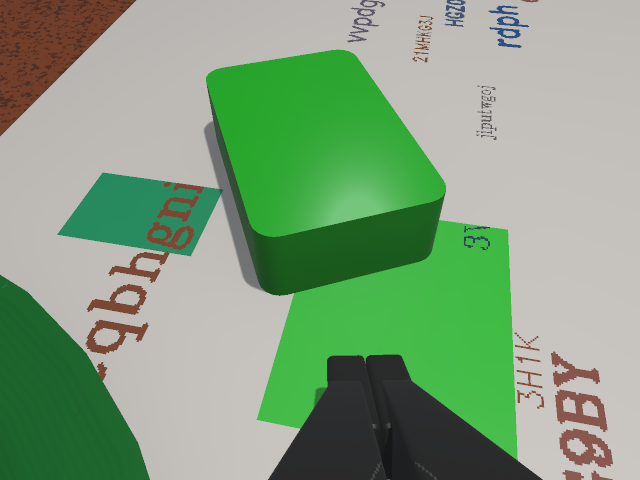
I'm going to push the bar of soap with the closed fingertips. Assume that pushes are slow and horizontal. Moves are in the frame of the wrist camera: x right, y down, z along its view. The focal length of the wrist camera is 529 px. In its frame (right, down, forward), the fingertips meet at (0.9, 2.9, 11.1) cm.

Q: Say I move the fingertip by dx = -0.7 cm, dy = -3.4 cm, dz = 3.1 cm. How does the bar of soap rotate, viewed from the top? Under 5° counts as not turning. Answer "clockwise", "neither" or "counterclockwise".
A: neither

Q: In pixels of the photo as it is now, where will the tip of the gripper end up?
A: (328, 218)

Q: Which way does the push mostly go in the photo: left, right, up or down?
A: up

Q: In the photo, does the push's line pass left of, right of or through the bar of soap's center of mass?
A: Through it

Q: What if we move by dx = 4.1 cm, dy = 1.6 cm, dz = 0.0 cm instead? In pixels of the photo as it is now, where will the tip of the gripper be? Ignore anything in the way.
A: (560, 451)

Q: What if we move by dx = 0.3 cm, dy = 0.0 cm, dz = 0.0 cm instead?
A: (378, 376)

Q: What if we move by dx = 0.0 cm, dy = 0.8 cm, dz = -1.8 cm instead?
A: (373, 450)

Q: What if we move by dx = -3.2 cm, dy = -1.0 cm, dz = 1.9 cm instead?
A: (228, 313)

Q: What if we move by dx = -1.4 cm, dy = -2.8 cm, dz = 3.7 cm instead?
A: (303, 242)

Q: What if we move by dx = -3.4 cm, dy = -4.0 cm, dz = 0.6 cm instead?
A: (208, 190)
